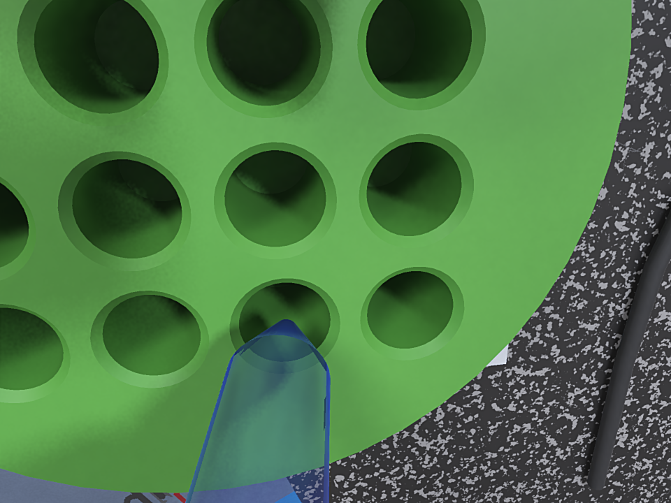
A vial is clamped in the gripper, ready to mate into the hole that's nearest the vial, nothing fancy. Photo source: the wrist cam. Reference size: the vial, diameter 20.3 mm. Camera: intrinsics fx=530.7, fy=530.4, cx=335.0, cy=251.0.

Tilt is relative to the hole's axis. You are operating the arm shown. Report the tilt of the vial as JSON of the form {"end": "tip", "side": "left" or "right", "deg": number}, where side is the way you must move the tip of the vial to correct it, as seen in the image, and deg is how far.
{"end": "tip", "side": "left", "deg": 8.3}
